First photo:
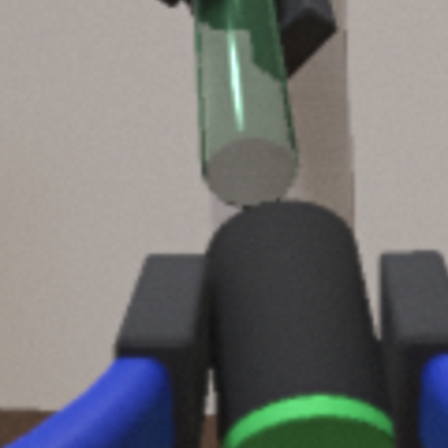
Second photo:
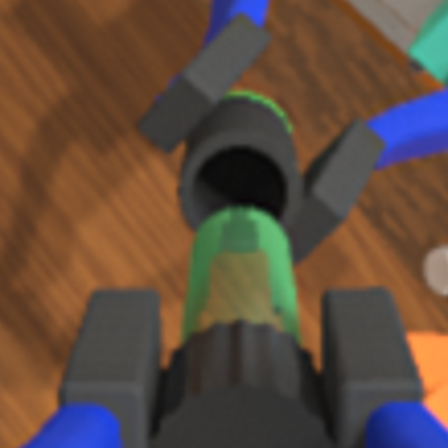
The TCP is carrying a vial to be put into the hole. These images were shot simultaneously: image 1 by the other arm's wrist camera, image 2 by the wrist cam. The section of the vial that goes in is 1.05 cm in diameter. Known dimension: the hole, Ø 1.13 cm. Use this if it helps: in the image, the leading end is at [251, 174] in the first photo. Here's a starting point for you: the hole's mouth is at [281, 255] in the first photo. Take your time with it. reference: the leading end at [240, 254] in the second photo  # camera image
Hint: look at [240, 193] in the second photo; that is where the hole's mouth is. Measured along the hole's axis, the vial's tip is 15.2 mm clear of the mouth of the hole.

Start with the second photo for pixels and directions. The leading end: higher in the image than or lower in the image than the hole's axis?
lower

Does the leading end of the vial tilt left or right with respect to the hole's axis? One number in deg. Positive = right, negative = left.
0

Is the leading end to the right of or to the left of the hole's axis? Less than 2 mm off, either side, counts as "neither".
neither
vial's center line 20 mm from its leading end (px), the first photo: [239, 69]
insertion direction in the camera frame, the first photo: [0.15, 0.55, -0.82]
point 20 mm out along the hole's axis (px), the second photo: [240, 241]
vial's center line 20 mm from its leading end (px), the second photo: [240, 317]
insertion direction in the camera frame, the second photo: [-0.07, -0.16, 0.99]
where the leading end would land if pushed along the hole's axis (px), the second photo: [239, 216]
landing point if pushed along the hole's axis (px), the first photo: [262, 273]
